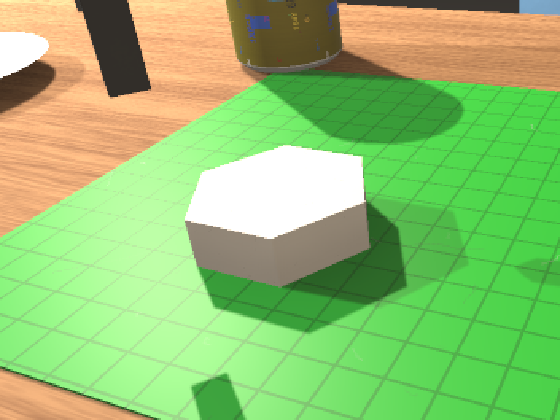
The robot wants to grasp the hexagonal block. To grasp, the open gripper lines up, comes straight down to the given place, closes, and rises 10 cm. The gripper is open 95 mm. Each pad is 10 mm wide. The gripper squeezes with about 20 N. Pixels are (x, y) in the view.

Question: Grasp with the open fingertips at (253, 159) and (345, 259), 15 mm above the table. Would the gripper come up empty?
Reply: No
